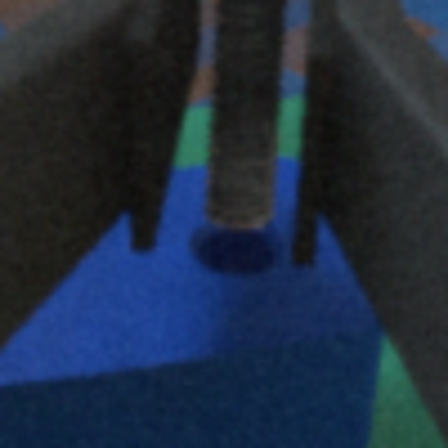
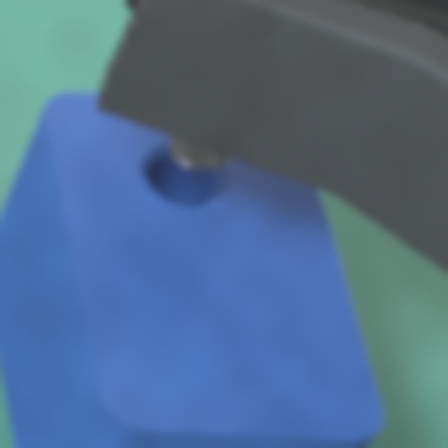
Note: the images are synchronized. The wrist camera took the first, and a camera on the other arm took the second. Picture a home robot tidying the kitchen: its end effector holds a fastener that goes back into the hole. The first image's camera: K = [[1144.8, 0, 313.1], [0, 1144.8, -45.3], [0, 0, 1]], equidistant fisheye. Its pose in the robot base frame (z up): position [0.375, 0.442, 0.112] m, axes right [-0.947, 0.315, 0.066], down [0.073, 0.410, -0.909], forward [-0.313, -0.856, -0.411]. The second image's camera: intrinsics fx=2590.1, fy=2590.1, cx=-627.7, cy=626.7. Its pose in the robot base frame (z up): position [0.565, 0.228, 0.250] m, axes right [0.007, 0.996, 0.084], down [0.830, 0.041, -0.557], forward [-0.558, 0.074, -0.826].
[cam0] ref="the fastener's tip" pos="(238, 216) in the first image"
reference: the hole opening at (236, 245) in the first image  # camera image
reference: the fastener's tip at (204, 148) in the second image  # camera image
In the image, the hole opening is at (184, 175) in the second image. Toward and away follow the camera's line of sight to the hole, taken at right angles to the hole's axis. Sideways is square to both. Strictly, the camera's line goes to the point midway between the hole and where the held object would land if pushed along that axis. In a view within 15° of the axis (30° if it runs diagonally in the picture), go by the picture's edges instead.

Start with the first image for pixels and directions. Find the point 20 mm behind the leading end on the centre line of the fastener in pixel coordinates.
(249, 37)
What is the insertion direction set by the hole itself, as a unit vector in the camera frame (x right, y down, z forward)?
[-0.07, 0.91, 0.41]
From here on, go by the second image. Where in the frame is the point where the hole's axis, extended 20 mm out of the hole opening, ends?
(245, 52)
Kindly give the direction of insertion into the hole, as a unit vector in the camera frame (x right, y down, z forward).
[-0.08, 0.56, 0.83]
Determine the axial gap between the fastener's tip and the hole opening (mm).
4.7 mm
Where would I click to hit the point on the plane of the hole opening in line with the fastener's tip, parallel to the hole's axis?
(190, 176)
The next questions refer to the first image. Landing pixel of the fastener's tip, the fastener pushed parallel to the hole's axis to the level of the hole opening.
(237, 249)
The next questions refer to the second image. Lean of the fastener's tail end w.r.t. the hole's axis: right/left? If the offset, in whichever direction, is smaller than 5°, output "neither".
left
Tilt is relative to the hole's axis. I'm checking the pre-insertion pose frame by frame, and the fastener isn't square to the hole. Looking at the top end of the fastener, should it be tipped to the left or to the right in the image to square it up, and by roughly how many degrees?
To the right, about 16.3°
